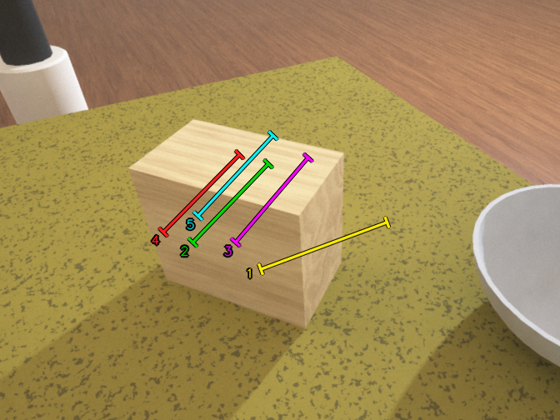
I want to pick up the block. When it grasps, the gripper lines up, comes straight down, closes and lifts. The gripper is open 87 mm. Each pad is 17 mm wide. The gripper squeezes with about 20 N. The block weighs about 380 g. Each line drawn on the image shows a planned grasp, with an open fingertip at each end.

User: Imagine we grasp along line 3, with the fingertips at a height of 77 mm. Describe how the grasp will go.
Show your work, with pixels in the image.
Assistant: Open fingertips: [235, 242] and [308, 157]
Way in: clear.
The fingers overlap it by 17 mm from their tips.
Width at the pads: 61 mm
Once gripped, the pads press on it head-on.
Weight: about 380 g
Center of mass: [247, 221], 24 mm horizontally from the middle of where it's gripped
The pads can hold that.
Answer: It's held firmly, and lifts cleanly.
